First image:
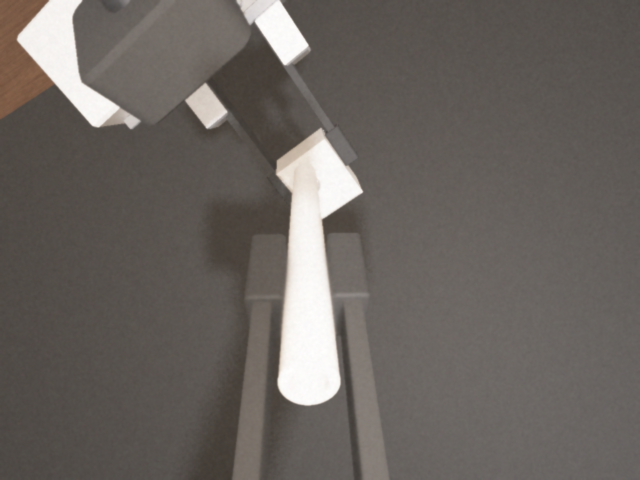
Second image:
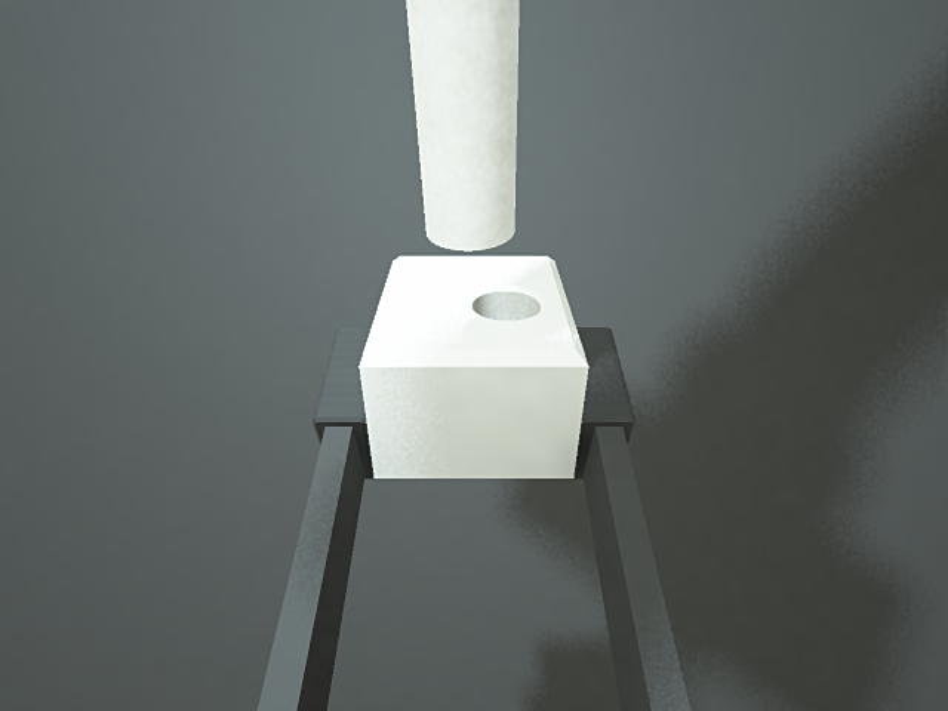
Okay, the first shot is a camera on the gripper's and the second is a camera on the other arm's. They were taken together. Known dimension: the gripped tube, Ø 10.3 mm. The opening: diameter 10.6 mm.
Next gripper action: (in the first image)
Swing the gripped tube's rear end 6° away from the camera, pivoting on its tip. Shift the gripped tube 1.8 mm right and 13.8 mm away from the camera. Then guide it straight in.
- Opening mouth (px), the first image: (310, 186)
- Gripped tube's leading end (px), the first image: (305, 174)
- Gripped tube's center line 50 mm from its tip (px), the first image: (305, 217)
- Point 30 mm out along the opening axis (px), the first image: (314, 214)
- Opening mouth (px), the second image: (506, 302)
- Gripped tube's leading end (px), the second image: (470, 230)
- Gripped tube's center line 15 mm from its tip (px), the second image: (465, 90)
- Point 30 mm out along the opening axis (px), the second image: (513, 83)
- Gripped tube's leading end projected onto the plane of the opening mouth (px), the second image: (470, 346)
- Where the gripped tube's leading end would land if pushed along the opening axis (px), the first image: (303, 161)

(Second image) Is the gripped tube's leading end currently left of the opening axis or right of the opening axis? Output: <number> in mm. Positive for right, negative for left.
-4.9

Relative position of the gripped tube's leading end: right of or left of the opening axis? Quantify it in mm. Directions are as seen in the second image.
Left, 4.9 mm

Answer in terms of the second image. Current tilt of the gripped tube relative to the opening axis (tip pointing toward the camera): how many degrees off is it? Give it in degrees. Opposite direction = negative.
-6

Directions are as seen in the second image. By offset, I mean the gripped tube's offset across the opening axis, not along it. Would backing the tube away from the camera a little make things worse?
No

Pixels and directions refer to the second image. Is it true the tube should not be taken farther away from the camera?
No
